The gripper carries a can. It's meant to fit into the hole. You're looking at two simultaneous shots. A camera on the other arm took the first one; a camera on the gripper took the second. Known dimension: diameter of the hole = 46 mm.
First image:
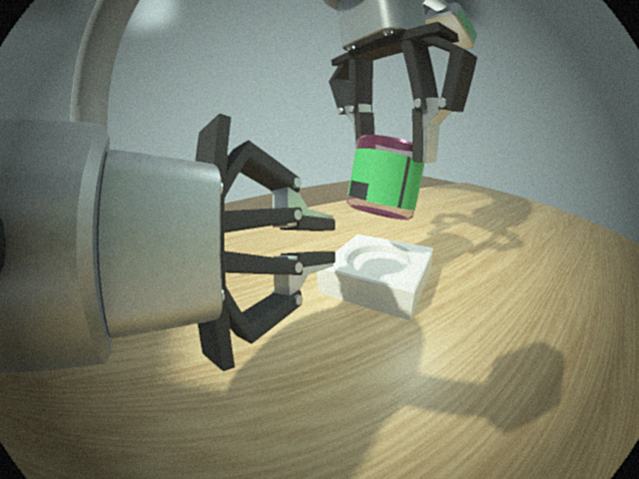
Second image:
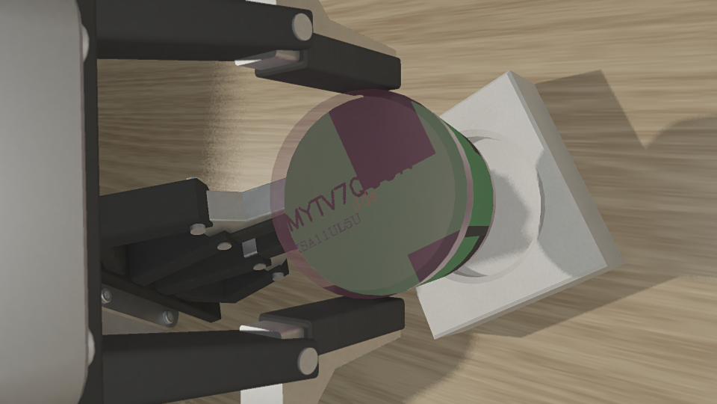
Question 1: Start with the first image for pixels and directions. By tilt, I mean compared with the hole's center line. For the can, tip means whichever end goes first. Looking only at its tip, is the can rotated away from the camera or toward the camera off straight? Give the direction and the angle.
Toward the camera, 10°
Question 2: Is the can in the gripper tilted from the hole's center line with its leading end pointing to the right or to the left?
Left
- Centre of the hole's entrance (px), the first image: [379, 256]
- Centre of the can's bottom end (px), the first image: [379, 211]
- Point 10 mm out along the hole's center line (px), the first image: [379, 243]
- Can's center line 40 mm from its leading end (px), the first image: [390, 151]
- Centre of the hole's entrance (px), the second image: [469, 206]
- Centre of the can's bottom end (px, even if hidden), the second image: [416, 201]
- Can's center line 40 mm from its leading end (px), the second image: [368, 194]
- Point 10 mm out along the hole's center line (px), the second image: [454, 204]
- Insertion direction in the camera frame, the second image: [0.60, 0.05, 0.80]
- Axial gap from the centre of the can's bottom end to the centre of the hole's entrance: 32.5 mm
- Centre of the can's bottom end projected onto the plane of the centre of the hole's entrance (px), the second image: [468, 206]
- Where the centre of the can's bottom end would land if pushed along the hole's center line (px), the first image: [378, 256]
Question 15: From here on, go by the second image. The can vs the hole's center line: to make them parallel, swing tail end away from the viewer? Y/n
Yes
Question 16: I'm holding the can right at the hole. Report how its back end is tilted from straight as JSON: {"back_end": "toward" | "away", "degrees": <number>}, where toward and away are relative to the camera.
{"back_end": "toward", "degrees": 16}
